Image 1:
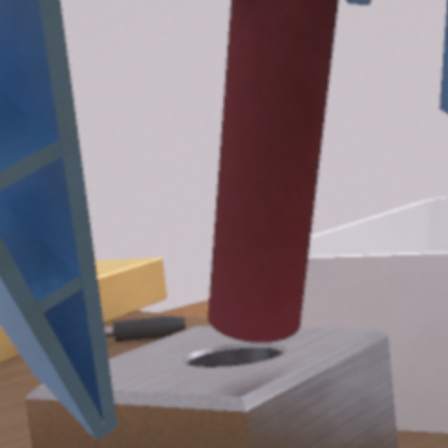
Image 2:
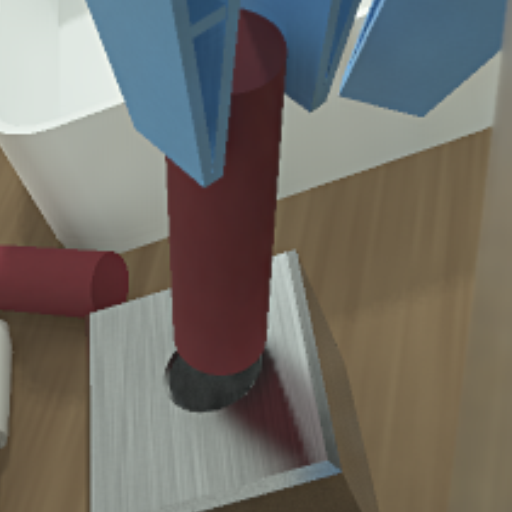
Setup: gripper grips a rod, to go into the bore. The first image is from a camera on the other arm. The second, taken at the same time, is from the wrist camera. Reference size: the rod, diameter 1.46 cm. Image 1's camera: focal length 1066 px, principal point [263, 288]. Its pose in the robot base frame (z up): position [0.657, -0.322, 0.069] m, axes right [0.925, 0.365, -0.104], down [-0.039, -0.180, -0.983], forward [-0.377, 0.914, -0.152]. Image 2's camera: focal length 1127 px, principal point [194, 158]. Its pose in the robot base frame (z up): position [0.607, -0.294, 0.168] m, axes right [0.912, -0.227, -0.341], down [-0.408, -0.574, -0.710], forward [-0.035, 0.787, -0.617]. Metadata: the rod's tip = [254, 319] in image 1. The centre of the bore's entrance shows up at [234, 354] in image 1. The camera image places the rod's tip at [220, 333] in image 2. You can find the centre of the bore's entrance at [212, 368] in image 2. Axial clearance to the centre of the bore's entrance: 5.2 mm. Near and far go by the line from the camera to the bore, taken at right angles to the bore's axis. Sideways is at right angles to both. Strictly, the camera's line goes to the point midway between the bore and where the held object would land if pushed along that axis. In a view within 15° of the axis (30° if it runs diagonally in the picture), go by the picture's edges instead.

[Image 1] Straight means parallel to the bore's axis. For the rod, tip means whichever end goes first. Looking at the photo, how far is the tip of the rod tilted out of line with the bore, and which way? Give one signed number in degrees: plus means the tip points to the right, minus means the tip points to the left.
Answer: -10°

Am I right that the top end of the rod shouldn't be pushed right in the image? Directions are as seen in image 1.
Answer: Yes

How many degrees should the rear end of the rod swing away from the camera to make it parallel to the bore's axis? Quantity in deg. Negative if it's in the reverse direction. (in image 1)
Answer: 18

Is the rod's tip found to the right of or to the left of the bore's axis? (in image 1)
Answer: Right

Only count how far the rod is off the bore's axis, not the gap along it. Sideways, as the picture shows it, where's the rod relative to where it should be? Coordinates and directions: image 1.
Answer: Too far right

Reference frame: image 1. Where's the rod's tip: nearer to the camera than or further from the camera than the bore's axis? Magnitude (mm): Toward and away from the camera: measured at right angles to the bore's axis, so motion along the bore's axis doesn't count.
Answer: 0 mm
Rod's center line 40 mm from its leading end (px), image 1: [278, 65]
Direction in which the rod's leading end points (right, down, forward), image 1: [-0.09, 0.89, 0.45]
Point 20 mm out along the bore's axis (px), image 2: [167, 286]
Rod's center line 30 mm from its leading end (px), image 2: [221, 213]
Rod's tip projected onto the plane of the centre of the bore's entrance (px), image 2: [230, 354]
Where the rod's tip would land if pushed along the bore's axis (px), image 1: [257, 352]

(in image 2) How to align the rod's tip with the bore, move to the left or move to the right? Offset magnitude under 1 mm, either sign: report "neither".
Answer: Left

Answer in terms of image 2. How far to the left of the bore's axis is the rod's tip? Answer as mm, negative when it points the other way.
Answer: -4
